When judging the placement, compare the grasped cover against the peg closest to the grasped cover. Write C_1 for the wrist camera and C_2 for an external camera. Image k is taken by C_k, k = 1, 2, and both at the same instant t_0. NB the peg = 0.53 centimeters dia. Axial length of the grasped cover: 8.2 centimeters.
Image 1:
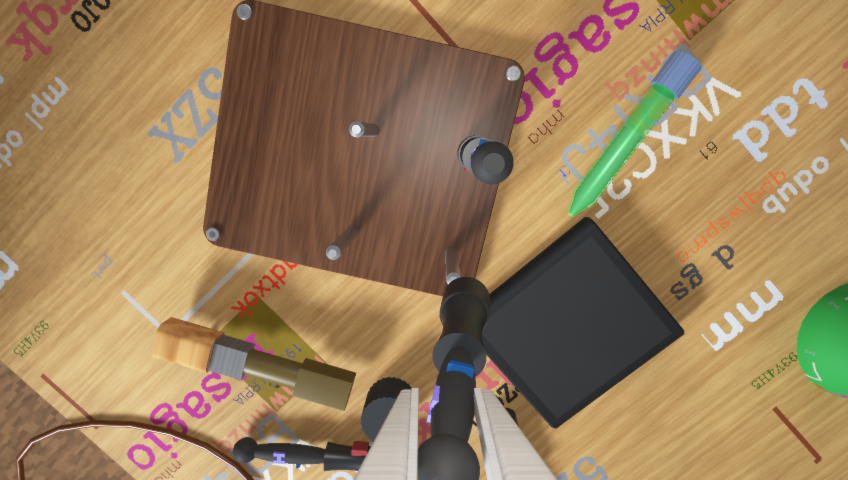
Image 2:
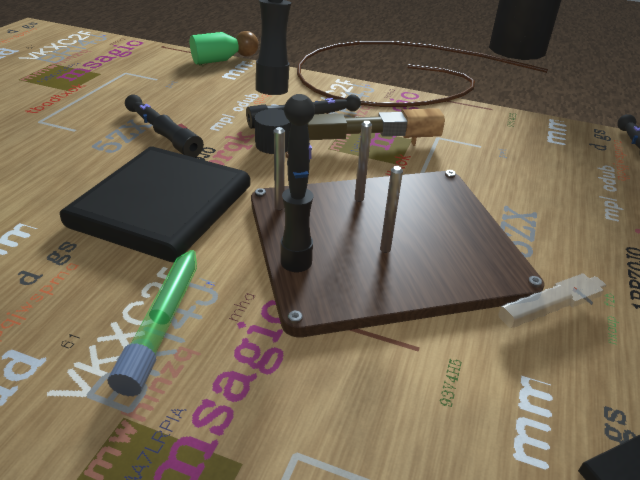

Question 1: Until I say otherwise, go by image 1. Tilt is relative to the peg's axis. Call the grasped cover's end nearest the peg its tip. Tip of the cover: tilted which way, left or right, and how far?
6° to the right
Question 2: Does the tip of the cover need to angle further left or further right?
Further left
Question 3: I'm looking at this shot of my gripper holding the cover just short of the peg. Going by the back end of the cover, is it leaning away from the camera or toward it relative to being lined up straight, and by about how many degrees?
Away from the camera, 4°
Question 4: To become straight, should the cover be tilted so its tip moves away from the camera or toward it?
It should be tilted so its tip moves away from the camera.
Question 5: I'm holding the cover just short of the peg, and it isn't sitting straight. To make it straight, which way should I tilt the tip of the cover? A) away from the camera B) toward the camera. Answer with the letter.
A
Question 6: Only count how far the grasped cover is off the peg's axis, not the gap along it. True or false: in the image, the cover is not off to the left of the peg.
True
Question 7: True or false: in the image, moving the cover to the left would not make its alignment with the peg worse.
True
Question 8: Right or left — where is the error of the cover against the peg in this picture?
Right
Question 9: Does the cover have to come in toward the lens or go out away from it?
in
